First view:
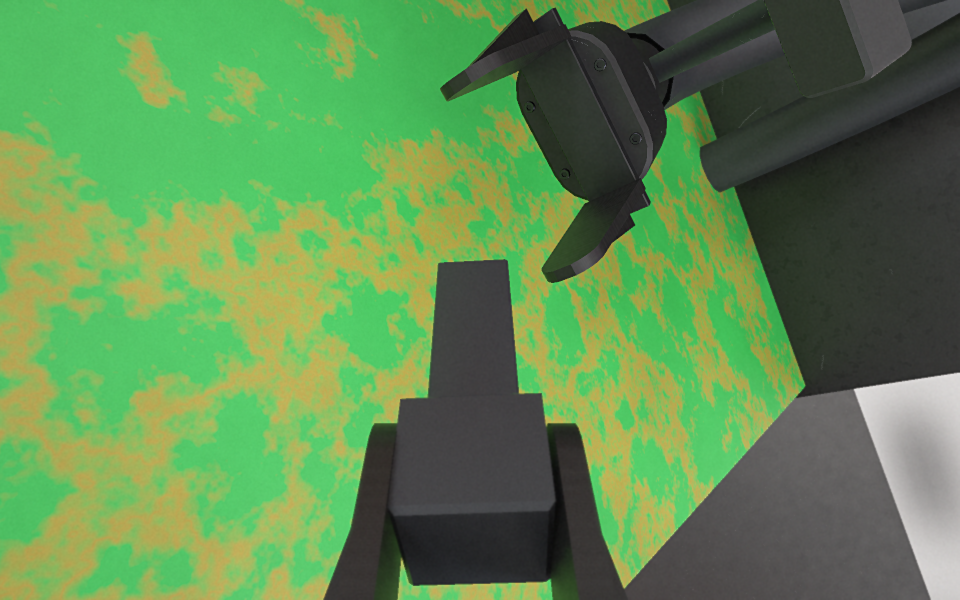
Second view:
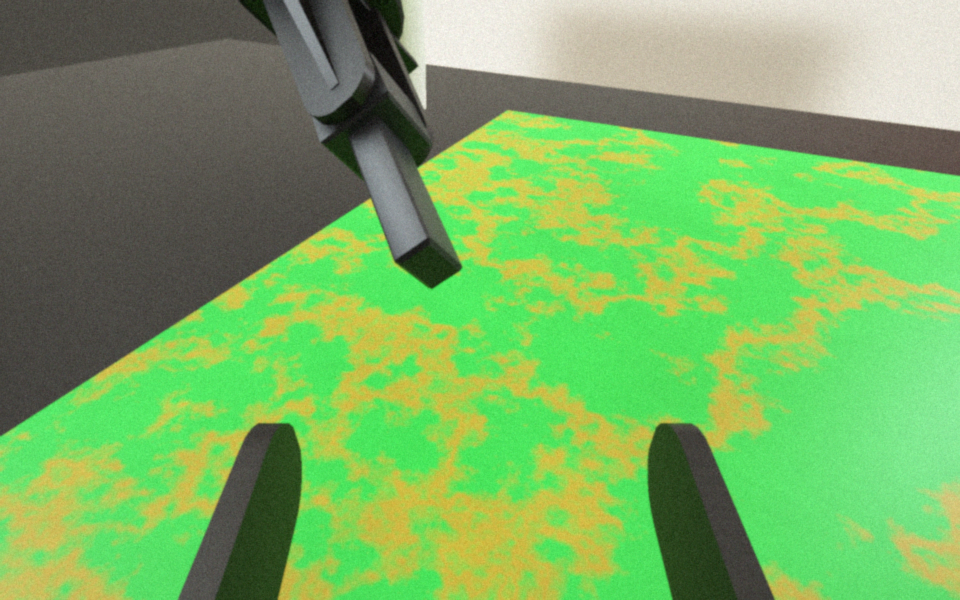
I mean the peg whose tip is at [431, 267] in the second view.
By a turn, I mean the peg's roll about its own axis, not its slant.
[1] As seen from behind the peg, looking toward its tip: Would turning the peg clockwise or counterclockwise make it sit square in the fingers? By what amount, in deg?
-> clockwise, 3.5°
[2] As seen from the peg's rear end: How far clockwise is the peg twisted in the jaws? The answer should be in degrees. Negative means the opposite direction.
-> -3.5
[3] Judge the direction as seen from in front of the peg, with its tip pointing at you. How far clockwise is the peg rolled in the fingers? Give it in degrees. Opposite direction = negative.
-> 3.5
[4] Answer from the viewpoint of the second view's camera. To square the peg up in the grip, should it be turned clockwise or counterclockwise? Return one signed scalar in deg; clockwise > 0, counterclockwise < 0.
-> -3.5
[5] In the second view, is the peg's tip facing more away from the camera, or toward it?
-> toward
